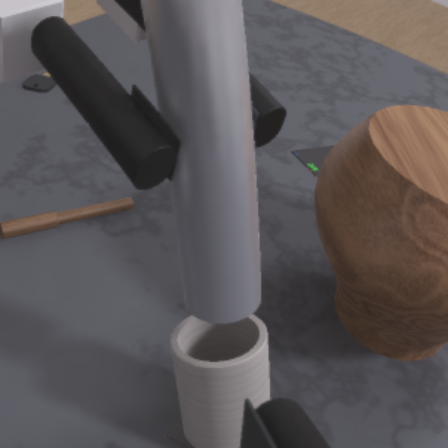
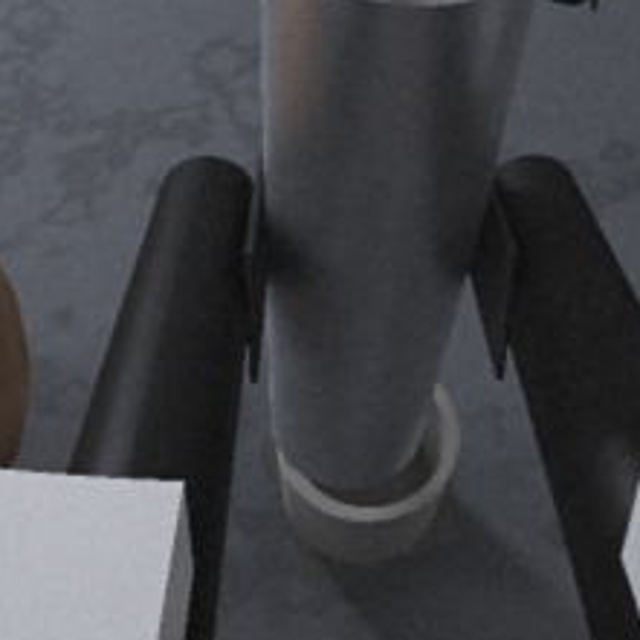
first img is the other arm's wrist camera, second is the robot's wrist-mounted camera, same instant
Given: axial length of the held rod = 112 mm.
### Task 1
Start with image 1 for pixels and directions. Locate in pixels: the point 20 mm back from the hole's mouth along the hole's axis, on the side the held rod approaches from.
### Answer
(212, 286)

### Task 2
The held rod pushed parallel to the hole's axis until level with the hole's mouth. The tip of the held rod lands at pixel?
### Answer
(225, 328)

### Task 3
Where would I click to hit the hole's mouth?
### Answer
(218, 335)

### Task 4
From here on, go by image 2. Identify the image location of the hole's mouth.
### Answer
(368, 434)

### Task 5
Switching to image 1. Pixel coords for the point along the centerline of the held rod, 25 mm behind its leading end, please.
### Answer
(218, 241)

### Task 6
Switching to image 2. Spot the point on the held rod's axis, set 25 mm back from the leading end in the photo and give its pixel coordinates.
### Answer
(354, 359)

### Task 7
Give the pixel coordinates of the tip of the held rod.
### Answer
(346, 424)

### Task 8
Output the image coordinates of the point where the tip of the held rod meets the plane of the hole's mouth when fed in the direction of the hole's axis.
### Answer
(345, 442)

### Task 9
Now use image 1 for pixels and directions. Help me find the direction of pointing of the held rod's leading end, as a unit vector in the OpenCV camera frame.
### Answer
[0.19, 0.77, 0.61]

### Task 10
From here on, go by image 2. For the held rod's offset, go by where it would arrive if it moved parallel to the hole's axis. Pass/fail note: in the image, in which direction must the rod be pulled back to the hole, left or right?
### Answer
Right

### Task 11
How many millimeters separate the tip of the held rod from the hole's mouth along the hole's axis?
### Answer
10.8 mm

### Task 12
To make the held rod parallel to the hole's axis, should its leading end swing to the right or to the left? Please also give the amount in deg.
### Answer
1° right

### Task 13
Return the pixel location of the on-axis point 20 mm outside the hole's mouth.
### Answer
(373, 398)

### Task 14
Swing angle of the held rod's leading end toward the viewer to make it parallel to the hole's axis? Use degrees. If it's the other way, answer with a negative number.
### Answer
-5

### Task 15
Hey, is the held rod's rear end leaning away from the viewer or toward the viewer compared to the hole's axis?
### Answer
away

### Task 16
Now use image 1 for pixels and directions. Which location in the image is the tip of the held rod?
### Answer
(223, 302)
